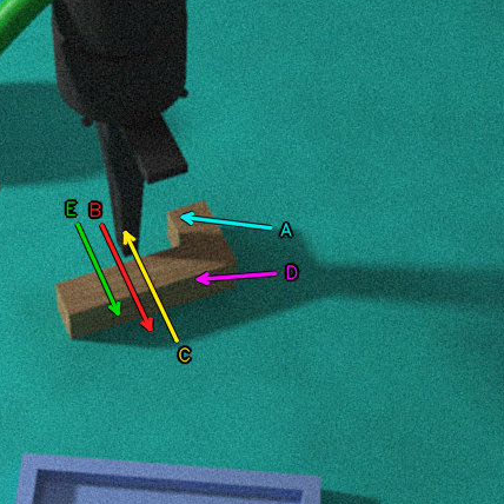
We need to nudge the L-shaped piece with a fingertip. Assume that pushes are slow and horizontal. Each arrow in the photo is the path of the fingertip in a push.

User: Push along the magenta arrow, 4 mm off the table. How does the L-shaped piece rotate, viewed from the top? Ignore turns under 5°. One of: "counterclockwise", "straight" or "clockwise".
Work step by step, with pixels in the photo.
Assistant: The push goes from (275, 273) to (198, 279).
In the photo, it goes mostly left.
The center of mass is at (156, 275). Projected to the push's height, it's at (156, 283).
The push's line passes through the center of mass.
Pushing left, through the center of mass, slides it with almost no turn.
Answer: straight
